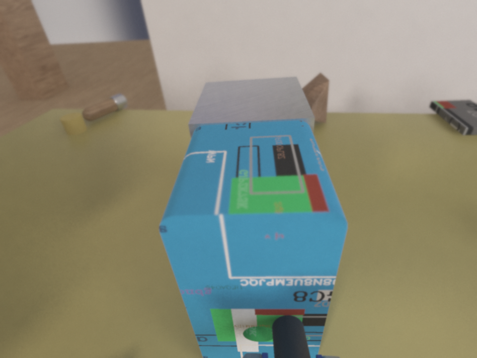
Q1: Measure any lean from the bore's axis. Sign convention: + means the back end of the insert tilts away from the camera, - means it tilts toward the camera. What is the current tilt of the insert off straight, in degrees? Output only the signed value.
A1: -21.8

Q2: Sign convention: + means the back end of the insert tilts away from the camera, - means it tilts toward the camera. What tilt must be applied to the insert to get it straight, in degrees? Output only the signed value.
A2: +21.8

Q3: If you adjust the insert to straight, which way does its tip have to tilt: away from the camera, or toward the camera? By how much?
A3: Toward the camera, 21.8 degrees

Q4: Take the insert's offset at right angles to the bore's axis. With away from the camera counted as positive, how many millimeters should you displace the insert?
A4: 7.0 mm

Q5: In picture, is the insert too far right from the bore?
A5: Yes
